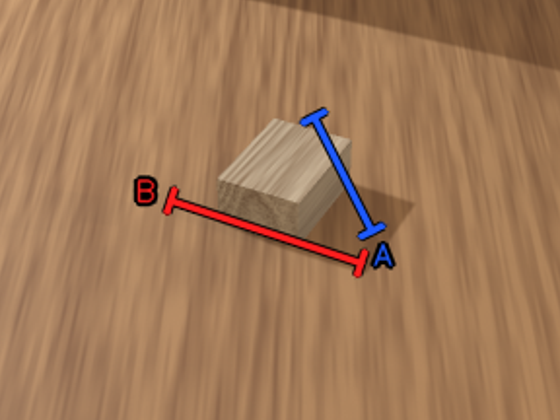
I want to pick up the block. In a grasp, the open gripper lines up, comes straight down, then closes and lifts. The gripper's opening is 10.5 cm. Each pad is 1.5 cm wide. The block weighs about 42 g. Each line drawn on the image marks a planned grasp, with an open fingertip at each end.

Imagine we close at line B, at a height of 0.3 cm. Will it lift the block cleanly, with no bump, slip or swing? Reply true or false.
true
